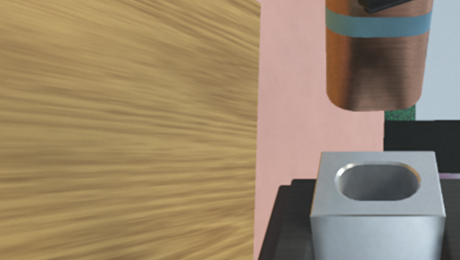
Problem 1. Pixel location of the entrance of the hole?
(377, 180)
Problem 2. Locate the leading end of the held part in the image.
(374, 95)
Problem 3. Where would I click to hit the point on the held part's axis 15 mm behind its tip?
(378, 26)
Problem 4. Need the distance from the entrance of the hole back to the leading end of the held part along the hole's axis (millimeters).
29.2 mm
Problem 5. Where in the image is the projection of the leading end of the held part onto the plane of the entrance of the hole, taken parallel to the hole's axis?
(374, 199)
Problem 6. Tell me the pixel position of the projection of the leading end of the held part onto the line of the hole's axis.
(377, 79)
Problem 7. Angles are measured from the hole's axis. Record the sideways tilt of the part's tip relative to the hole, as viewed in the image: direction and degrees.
Left, 3.2°
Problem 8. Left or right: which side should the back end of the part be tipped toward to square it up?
Left
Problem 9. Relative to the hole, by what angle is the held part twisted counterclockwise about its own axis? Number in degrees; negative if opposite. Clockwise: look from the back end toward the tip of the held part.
+10.4
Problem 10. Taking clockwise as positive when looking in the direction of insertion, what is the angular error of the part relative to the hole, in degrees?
-10.4°
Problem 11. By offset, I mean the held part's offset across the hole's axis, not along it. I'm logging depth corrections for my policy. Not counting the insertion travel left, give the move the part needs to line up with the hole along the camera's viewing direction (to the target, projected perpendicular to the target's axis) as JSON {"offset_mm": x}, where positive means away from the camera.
{"offset_mm": 7.0}
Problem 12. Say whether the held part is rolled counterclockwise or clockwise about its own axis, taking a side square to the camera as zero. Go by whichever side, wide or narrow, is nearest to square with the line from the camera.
counterclockwise
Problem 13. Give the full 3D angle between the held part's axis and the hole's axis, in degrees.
3.3 degrees
